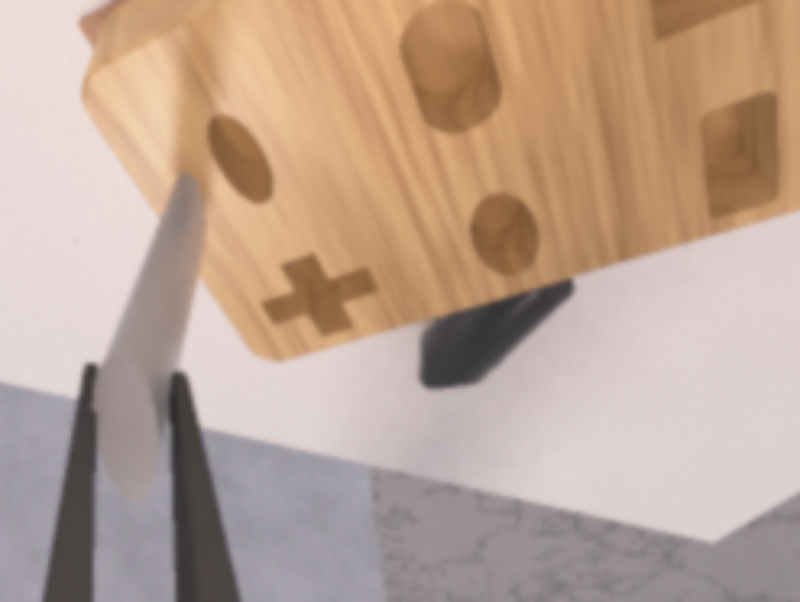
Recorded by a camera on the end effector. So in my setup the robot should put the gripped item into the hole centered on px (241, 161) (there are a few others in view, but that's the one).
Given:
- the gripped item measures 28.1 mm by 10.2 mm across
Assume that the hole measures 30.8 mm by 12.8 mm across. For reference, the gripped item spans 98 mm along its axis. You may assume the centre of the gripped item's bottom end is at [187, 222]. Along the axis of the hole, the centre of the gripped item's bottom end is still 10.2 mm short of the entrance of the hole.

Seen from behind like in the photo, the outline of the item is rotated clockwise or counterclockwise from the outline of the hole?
clockwise
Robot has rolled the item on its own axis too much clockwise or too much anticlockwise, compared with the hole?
clockwise
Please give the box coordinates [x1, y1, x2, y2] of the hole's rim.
[207, 113, 274, 204]
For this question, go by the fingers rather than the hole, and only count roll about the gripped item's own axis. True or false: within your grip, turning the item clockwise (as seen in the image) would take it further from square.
False
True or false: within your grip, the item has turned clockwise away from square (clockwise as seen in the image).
False
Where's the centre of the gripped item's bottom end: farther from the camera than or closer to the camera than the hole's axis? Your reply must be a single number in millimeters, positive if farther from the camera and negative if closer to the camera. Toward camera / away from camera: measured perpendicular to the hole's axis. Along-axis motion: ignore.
14
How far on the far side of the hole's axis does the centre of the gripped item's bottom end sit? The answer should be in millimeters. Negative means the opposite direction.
14
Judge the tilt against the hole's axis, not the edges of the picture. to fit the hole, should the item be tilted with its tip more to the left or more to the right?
left
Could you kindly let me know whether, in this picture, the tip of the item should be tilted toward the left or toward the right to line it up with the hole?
The tip should be tilted toward the left.
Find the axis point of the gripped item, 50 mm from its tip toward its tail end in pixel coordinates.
[165, 300]
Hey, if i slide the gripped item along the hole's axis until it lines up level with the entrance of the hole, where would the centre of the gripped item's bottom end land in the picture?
[190, 200]
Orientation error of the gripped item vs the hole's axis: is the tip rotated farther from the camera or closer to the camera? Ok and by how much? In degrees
farther, 18°
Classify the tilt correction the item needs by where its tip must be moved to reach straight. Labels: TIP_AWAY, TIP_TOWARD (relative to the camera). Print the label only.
TIP_TOWARD
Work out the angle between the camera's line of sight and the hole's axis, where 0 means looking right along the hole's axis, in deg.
33°
